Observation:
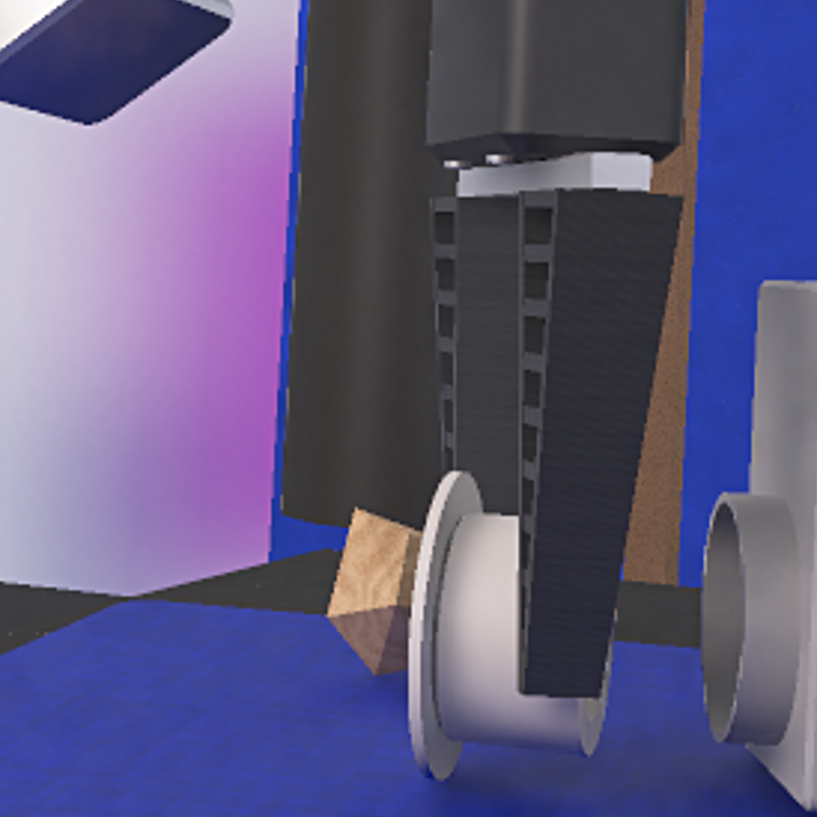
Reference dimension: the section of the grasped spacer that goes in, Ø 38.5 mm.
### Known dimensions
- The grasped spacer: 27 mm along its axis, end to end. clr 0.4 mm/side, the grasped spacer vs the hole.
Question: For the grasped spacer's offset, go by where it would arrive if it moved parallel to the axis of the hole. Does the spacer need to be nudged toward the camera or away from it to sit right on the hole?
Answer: Away from it

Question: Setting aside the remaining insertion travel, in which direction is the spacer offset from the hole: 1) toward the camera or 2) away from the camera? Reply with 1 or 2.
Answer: 1

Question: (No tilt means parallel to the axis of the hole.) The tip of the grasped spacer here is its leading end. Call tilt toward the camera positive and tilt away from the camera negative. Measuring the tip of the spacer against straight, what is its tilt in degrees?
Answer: +16°

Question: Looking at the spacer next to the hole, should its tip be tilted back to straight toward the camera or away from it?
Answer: Its tip should be tilted back away from the camera.

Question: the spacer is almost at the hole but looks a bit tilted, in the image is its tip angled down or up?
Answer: its tip is angled down.

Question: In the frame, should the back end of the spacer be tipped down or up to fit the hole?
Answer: down

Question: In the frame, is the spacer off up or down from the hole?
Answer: down

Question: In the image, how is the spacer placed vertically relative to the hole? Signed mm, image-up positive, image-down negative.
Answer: -5 mm
